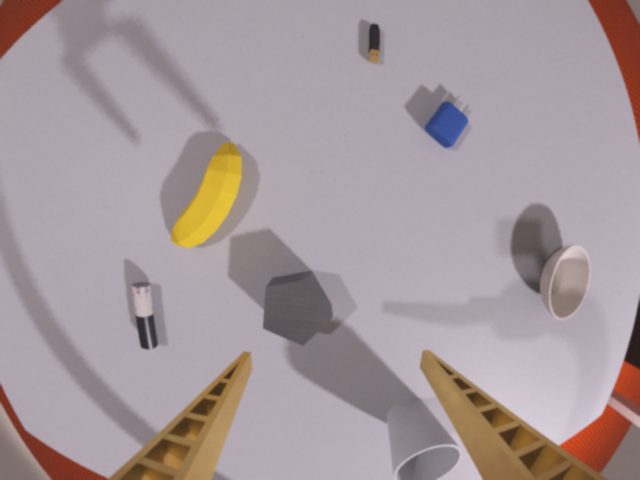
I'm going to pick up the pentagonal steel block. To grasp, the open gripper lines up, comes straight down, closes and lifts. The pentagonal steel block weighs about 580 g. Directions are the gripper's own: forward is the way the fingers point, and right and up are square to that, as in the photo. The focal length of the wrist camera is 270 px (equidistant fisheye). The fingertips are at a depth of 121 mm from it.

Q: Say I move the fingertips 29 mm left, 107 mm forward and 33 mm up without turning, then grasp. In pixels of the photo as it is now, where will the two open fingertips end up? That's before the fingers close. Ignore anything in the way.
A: [246, 258] and [346, 259]

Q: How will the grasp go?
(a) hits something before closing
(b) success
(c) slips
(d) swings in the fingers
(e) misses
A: e

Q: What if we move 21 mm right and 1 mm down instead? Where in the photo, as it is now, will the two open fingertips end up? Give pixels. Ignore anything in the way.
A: [294, 365] and [456, 356]

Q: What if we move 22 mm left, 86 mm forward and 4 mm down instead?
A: [249, 308] and [356, 310]

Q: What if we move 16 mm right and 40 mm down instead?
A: [287, 420] and [434, 412]

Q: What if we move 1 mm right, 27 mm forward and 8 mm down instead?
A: [264, 349] and [405, 348]
